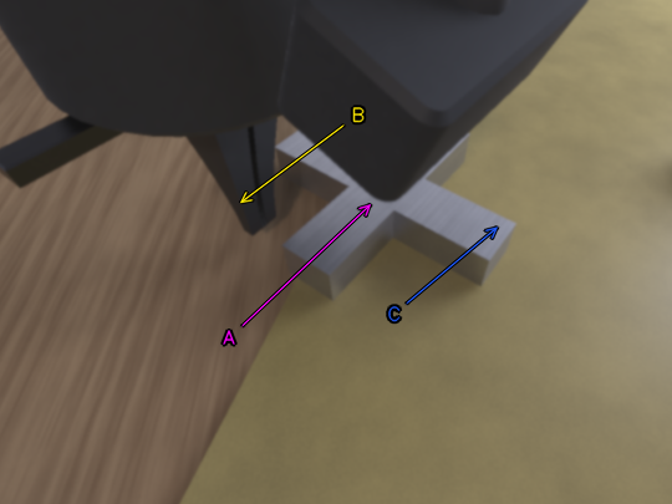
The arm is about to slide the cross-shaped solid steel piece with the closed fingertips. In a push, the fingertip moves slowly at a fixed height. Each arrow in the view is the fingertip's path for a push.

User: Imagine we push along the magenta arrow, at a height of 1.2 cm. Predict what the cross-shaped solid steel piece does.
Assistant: It slides along with almost no turn.
